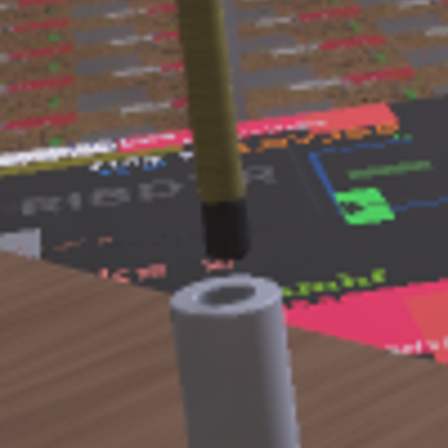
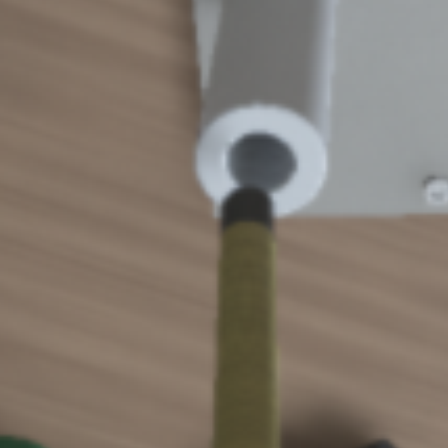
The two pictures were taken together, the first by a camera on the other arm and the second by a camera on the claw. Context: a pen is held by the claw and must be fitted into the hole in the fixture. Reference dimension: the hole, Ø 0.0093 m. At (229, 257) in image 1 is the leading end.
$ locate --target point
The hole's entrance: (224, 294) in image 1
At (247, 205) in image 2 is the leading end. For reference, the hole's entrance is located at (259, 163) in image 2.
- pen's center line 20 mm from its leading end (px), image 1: (214, 131)
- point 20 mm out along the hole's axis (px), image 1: (209, 173)
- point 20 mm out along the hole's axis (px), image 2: (249, 248)
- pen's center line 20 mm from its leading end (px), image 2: (246, 291)
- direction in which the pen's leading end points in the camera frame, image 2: [-0.01, -0.56, 0.83]
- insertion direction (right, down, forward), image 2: [0.06, -0.59, 0.80]
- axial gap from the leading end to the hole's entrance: 6.7 mm
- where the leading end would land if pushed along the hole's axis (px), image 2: (251, 177)
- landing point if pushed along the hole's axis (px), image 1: (234, 298)
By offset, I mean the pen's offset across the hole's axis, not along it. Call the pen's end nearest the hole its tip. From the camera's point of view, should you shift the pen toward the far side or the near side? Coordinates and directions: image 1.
The far side
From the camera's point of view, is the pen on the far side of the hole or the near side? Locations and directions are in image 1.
The near side
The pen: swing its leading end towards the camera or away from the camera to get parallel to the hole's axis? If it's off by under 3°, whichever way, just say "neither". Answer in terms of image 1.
away
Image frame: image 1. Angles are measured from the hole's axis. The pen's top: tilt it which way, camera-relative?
Toward the camera.
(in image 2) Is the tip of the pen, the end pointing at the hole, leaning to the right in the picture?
No
